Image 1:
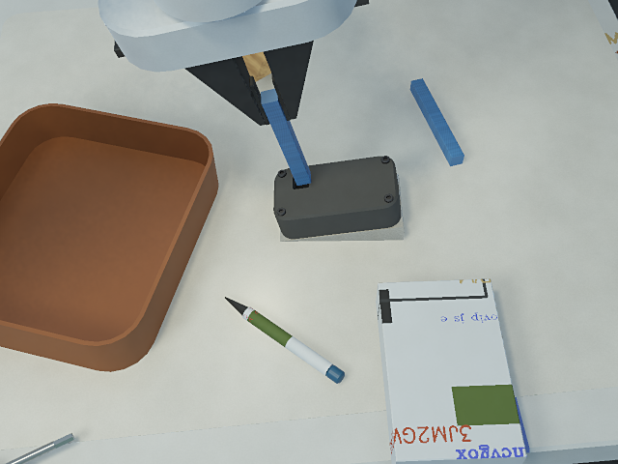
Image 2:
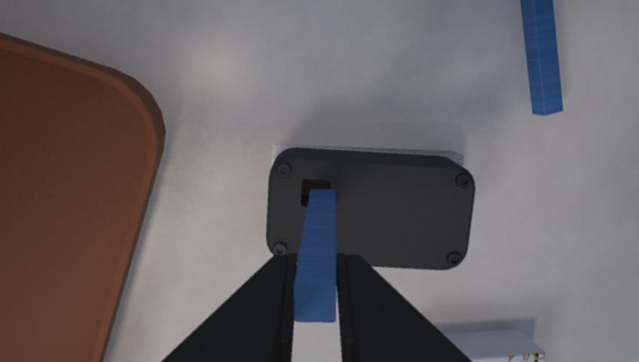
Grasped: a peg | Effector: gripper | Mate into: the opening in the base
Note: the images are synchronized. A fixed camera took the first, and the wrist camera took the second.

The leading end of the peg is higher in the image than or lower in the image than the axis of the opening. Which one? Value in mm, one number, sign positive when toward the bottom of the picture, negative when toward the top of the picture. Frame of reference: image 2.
1.8

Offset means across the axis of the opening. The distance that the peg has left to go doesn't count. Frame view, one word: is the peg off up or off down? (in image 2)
down

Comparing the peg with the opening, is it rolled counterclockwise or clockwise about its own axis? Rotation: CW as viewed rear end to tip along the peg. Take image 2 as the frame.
Counterclockwise

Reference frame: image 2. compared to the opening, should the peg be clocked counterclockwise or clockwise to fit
clockwise

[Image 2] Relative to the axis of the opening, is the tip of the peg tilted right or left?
Right

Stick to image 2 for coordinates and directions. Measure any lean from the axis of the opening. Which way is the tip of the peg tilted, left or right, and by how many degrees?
Right, 2.5 degrees

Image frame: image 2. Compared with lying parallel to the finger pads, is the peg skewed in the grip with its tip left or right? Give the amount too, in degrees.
Right, 2.0 degrees

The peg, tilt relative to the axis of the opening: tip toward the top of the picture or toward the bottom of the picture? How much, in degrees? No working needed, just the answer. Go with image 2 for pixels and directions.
Up, 2.9 degrees

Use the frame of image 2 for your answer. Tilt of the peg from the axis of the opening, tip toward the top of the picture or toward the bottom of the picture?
Up
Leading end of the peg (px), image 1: (303, 178)
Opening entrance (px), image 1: (300, 181)
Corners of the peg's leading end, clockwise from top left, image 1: (296, 174), (310, 171), (311, 182), (297, 185)
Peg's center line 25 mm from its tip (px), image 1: (293, 153)
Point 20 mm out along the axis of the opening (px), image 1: (294, 161)
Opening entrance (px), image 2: (315, 193)
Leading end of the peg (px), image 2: (323, 201)
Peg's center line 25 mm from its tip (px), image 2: (321, 224)
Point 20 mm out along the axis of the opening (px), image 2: (315, 207)
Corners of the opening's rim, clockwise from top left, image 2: (302, 178), (330, 180), (328, 208), (300, 206)
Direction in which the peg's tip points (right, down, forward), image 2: [0.03, -0.25, 0.97]
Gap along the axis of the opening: 4.9 mm
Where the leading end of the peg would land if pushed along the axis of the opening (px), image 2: (322, 198)
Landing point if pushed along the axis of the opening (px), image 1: (305, 183)
